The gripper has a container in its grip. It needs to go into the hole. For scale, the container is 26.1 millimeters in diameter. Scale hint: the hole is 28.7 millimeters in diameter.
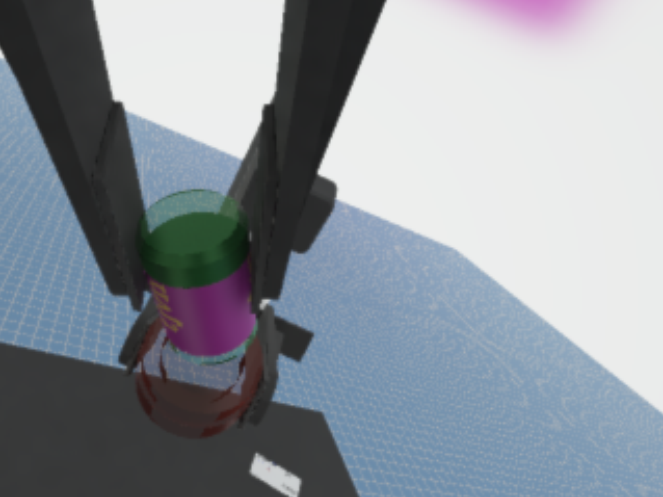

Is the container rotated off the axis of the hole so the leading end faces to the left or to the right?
Right
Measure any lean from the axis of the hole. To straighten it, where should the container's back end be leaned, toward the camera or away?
It should be leaned toward the camera.
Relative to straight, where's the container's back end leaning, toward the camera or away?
It's leaning away from the camera.
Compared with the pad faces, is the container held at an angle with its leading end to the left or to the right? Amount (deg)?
Right, 6.6°
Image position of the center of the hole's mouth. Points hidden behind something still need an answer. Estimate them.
(204, 353)
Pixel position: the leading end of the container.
(212, 330)
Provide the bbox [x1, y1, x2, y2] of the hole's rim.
[161, 316, 245, 394]
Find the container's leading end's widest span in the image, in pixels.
75 px
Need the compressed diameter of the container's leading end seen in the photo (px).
60 px
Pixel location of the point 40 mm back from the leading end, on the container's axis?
(190, 225)
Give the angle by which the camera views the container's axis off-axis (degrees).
36.9°
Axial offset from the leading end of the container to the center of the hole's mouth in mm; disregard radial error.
21 mm
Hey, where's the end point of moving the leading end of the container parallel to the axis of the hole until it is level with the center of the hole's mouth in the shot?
(201, 360)
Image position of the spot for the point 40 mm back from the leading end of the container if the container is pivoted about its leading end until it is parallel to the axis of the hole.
(245, 245)
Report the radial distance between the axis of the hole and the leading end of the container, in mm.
3 mm
